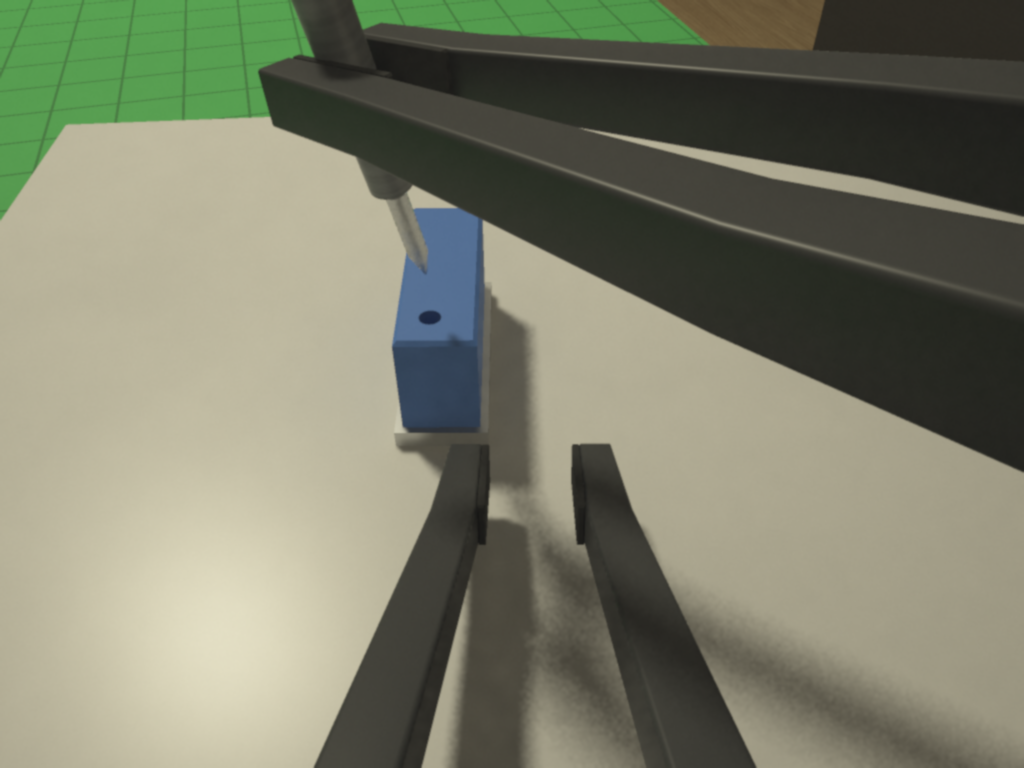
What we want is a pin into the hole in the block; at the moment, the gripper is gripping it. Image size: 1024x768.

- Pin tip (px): (425, 273)
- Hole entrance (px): (429, 317)
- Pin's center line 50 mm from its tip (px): (346, 65)
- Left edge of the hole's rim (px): (418, 318)
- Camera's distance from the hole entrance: 18.3 cm
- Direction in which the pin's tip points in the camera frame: [0.17, 0.57, 0.81]
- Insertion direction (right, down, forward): [0.00, 0.73, 0.69]
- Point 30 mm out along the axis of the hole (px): (419, 197)
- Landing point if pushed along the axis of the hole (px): (429, 317)

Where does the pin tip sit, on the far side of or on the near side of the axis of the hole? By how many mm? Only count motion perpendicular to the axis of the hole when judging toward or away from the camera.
0 mm

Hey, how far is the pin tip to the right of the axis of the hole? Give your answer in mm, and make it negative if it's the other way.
0

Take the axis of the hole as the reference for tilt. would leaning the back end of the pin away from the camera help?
yes

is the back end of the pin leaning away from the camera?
no

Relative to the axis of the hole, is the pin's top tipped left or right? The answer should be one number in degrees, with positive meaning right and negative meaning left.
-11

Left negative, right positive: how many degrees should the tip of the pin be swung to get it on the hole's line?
-11°
